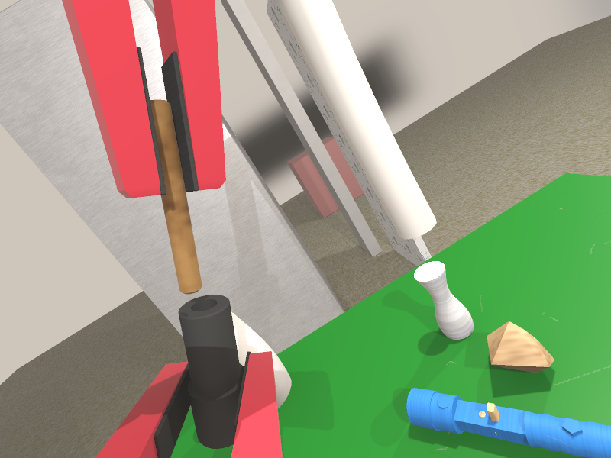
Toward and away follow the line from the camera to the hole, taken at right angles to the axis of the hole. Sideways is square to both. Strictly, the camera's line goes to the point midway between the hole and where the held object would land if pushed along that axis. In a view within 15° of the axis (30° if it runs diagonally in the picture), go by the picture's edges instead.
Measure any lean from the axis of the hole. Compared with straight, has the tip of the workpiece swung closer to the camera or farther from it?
farther
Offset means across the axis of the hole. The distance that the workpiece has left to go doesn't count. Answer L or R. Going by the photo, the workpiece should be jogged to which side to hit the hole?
R
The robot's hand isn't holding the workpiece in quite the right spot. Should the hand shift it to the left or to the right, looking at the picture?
It should shift it to the right.
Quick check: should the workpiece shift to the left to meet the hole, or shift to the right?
It should shift to the right.
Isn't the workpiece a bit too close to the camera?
Yes
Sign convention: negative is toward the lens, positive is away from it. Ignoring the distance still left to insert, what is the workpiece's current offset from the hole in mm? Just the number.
-1.5
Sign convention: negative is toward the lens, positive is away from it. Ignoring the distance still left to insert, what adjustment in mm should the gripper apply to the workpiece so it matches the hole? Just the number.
1.5
